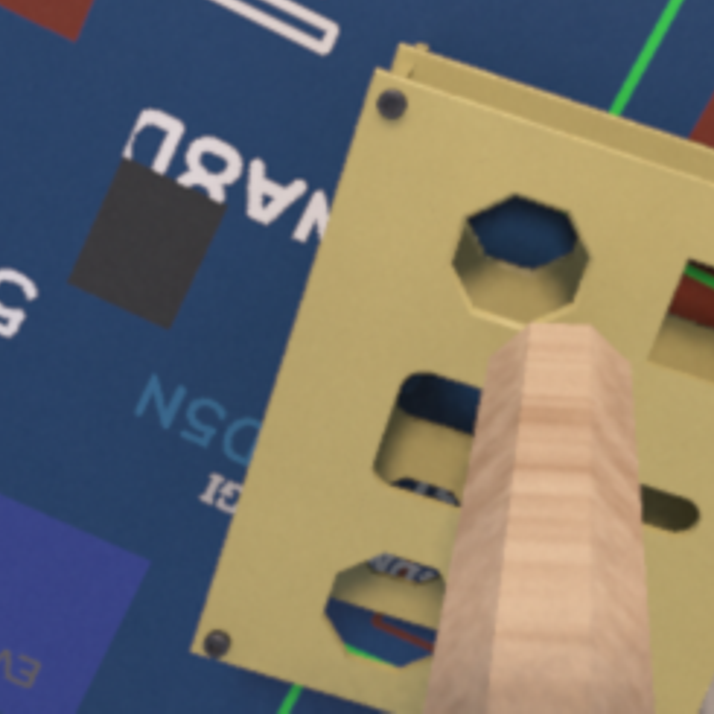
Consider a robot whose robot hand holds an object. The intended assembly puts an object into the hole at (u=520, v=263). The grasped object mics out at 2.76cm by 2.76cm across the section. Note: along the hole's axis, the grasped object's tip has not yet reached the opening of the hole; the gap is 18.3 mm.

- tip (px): [558, 385]
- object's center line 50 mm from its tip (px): [545, 633]
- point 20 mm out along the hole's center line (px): [513, 313]
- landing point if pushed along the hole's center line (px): [560, 333]
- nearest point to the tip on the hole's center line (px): [514, 308]
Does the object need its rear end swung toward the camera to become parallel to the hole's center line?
yes
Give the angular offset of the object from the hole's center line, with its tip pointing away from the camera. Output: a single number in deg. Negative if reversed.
-3.8
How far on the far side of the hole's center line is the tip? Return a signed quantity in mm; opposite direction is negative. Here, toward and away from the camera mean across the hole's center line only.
15.7
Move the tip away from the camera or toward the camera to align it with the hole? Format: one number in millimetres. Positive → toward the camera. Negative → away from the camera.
15.7
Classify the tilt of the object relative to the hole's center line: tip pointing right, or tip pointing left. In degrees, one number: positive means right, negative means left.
0.9
